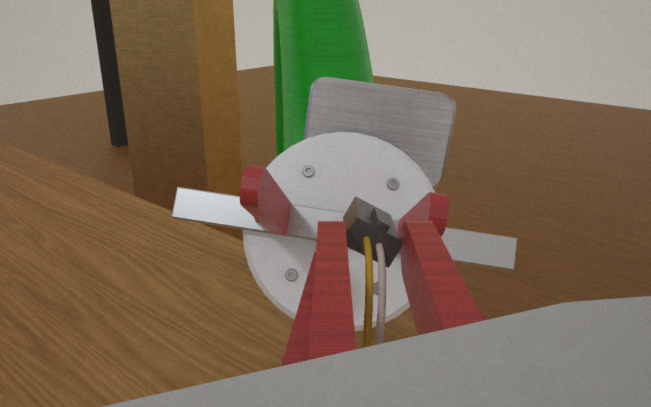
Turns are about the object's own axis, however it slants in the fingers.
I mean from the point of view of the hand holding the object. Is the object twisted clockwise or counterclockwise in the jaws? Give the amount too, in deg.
Clockwise, 28°
